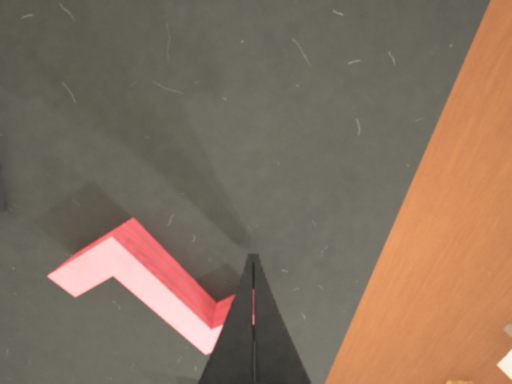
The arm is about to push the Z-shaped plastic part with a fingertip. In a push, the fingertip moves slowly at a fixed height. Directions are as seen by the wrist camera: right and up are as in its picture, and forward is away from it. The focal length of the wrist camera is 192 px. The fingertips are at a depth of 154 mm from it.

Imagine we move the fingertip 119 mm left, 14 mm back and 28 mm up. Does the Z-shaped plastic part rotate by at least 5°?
Yes.

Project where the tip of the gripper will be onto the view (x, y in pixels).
(90, 227)

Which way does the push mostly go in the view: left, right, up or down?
left

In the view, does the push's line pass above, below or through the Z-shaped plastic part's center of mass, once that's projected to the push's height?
Above it

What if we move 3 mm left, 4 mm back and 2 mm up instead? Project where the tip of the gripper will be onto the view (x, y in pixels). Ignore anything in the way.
(249, 258)

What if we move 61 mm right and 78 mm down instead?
(328, 356)
